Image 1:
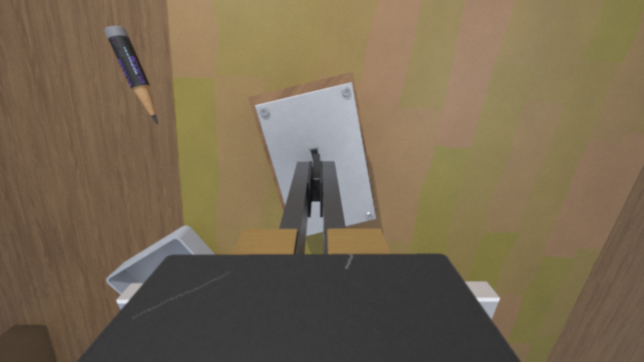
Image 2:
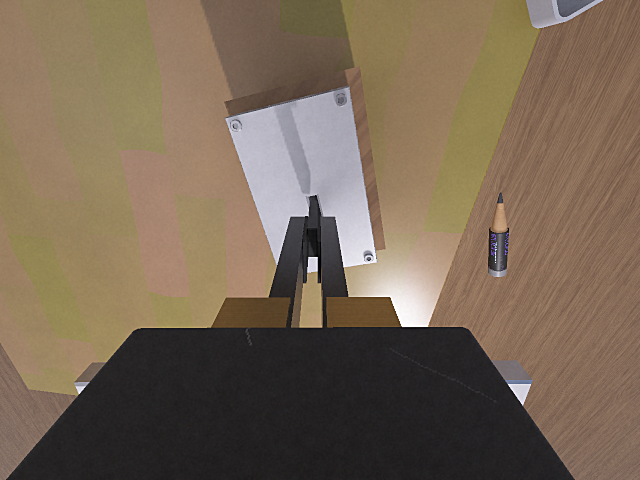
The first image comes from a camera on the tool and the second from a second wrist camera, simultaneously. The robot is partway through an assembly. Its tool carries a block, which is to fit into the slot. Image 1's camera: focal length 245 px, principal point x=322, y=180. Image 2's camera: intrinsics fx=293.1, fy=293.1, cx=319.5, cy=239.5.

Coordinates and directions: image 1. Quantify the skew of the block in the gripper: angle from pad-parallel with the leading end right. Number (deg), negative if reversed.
0
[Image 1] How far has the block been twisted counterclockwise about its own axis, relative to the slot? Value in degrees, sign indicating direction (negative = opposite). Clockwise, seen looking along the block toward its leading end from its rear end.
-13
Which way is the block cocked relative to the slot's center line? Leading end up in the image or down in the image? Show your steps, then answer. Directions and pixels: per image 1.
Leading end at x=316, y=163
30 mm back along its center line: x=316, y=178
If it were straight, that would be at x=319, y=174
The difference has a component of 4.4 px down in the image
At about 1.52 px/mm, that's 4.4 / 1.52 = 2.9 mm
Its rear end leans asin(2.9 / 30) = 6° that way, so its leading end points up in the image
Answer: Up
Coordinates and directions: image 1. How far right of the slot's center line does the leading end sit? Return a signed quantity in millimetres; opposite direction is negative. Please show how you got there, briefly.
Leading end at x=316, y=163, slot at x=316, y=159
Gap along the axis ≈ 9.2 mm
Pushed straight in, it lands at x=316, y=160
Its miss has a component of 0.0 px left
Scale that way ≈ 1.28 px/mm
Offset = 0.0 / 1.28 = 0.0 mm
Answer: 0.0
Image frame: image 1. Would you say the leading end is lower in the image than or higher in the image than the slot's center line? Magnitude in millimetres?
Lower, 0.9 mm
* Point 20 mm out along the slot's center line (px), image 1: x=317, y=165
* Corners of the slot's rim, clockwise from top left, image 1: x=310, y=150, x=317, y=149, x=321, y=168, x=315, y=169
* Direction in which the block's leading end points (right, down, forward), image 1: [-0.01, -0.39, 0.92]
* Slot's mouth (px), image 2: x=315, y=207
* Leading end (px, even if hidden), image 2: x=313, y=212
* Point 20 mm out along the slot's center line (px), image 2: x=312, y=220
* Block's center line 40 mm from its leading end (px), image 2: x=312, y=236
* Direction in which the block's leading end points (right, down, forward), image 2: [-0.01, -0.39, 0.92]
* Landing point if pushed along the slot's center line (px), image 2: x=315, y=206
